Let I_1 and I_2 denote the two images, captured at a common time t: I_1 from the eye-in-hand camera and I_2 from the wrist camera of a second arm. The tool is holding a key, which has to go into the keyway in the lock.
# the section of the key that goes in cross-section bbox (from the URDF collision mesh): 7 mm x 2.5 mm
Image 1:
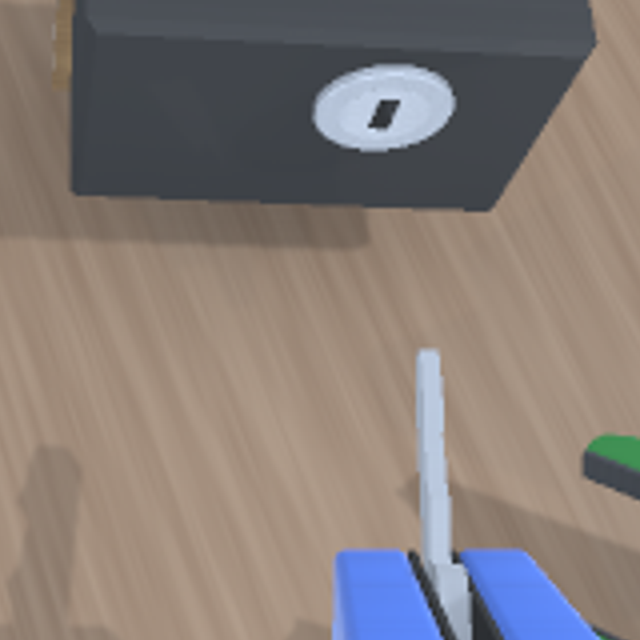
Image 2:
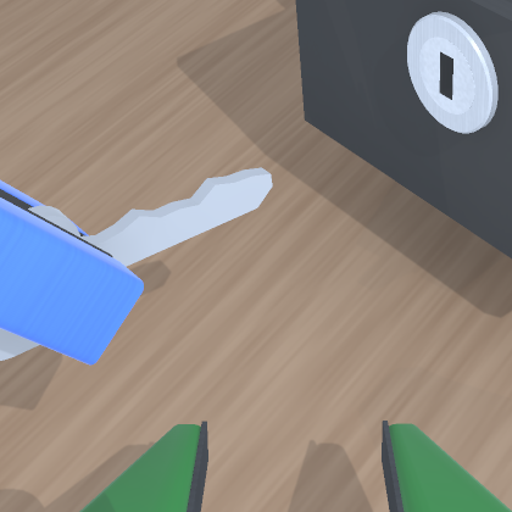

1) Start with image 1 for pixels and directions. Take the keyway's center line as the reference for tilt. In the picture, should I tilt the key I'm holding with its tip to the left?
Yes
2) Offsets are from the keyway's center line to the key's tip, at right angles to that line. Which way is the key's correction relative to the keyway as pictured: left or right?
Left
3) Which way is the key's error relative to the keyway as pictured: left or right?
Right
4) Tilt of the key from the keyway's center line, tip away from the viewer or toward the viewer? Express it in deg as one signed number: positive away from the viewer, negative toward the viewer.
2
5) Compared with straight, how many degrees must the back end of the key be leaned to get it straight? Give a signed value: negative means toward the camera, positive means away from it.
+2°
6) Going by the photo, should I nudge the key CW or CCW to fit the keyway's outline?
Nudge it 6° CW.
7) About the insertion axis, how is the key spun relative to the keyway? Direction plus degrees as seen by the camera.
CCW 6°
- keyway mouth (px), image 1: (383, 114)
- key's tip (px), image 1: (427, 353)
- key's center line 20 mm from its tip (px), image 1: (434, 496)
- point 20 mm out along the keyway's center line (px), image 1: (396, 236)
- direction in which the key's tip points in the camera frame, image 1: [0.04, -0.88, 0.47]
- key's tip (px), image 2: (267, 176)
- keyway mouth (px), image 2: (446, 76)
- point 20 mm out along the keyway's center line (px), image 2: (350, 125)
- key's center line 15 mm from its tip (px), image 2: (179, 215)
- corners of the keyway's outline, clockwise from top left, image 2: (440, 51), (453, 58), (452, 100), (439, 92)
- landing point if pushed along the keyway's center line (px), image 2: (457, 79)
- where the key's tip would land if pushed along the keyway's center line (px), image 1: (401, 113)
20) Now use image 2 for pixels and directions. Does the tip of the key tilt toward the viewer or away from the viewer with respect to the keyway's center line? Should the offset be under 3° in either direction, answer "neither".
neither
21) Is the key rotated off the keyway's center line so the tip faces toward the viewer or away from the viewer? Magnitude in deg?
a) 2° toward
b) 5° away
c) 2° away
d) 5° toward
a
